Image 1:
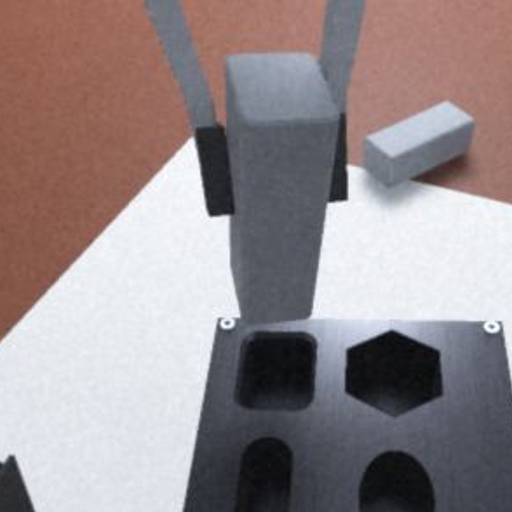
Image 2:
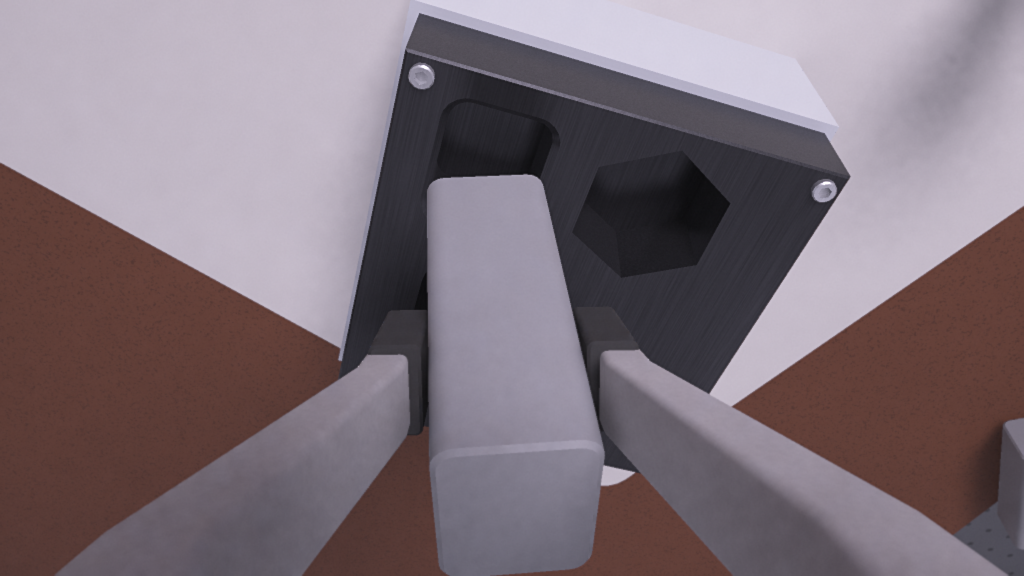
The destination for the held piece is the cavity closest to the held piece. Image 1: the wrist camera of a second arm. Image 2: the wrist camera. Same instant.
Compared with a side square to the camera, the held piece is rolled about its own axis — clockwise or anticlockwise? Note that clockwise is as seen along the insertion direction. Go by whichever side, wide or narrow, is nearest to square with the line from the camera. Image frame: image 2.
Clockwise

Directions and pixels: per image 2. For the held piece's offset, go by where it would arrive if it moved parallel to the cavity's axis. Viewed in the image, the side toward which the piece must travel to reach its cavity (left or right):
Left

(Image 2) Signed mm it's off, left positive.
-2 mm

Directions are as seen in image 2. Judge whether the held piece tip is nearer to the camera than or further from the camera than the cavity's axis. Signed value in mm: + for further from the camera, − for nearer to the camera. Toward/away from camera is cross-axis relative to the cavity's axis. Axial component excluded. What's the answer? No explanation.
-7

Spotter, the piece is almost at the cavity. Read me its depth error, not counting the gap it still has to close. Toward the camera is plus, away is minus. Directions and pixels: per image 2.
+7 mm

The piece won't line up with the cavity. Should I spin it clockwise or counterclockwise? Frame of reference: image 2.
Spin it 16° clockwise.

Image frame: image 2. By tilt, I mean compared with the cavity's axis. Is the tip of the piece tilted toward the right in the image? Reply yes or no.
no

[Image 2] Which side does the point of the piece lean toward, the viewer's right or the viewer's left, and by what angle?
The viewer's left, 8°
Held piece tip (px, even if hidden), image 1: x=270, y=289
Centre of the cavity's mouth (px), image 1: x=276, y=369
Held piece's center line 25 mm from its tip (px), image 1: x=272, y=235
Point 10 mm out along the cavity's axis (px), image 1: x=274, y=354
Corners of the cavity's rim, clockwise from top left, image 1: x=247, y=334, x=313, y=335, x=308, y=407, x=236, y=405
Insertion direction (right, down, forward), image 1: [0.05, 0.54, 0.84]
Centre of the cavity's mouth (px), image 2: x=487, y=174
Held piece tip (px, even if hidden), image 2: x=486, y=237
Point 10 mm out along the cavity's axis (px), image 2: x=485, y=193
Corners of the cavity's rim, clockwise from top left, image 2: x=452, y=100, x=558, y=130, x=519, y=239, x=423, y=214
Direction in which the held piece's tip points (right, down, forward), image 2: [-0.09, -0.63, 0.77]
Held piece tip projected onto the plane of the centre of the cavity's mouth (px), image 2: x=495, y=154
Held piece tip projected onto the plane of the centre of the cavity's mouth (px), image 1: x=279, y=356
